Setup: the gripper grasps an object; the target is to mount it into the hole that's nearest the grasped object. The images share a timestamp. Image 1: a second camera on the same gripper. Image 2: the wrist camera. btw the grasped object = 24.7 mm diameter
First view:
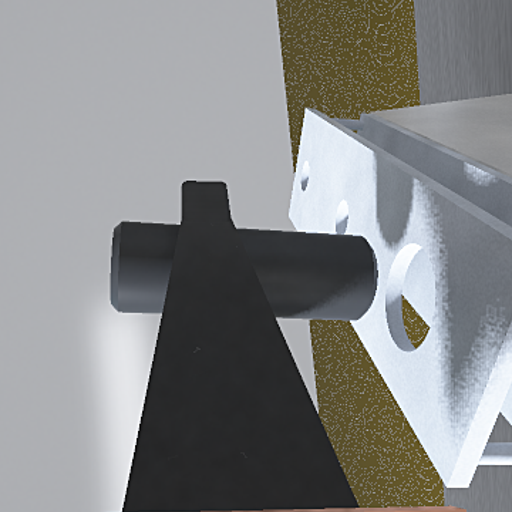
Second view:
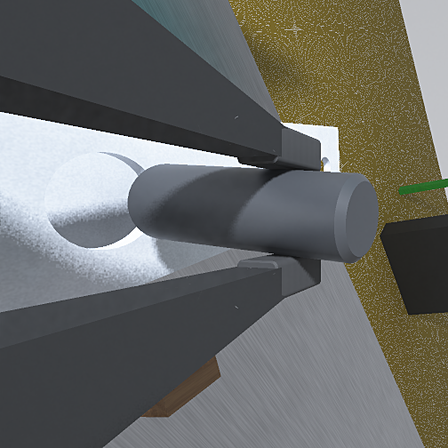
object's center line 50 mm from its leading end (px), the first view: (190, 270)
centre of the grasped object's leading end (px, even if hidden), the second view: (165, 201)
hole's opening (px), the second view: (109, 201)
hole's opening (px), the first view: (407, 297)
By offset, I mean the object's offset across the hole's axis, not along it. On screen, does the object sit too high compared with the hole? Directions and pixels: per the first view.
Yes
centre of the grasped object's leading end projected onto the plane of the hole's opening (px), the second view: (139, 199)
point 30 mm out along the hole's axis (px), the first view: (302, 292)
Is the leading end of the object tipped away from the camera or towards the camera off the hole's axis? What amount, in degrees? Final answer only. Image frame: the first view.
away, 3°
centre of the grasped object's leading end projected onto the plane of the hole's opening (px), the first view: (397, 280)
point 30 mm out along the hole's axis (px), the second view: (189, 206)
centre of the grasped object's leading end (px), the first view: (362, 278)
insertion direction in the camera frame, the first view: [0.99, 0.05, 0.10]
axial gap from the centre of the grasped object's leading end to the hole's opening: 11 mm
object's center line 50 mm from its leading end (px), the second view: (297, 213)
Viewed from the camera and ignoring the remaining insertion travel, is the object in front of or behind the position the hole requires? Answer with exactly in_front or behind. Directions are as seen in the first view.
behind
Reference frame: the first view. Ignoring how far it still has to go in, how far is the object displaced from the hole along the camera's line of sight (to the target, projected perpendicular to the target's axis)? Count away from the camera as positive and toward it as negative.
+8 mm
